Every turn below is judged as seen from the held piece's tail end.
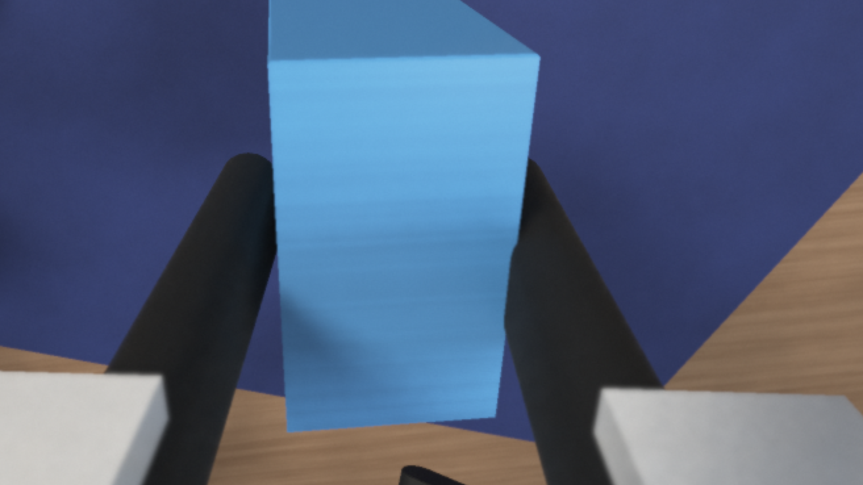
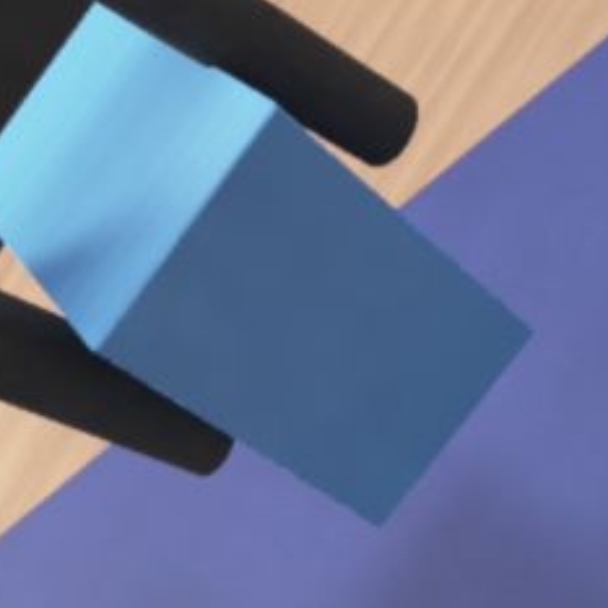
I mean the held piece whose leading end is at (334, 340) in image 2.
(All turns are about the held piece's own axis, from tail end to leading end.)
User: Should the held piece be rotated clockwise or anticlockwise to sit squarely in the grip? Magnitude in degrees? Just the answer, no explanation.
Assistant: Clockwise, 9°
